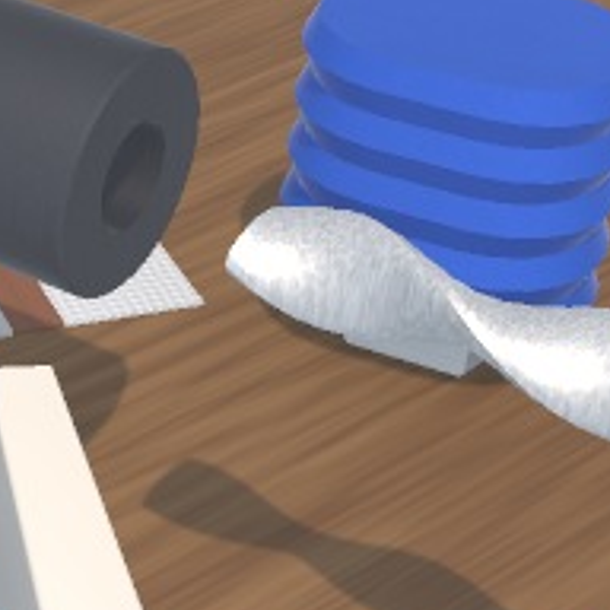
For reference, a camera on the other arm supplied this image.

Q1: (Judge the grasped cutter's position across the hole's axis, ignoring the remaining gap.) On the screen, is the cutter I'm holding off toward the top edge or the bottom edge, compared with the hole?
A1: bottom
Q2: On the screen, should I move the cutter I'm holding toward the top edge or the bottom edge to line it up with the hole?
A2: top
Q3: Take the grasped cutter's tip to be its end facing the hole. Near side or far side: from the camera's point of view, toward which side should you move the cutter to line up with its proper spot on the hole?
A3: Far side
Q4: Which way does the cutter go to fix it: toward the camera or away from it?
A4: Away from the camera, 4 mm.
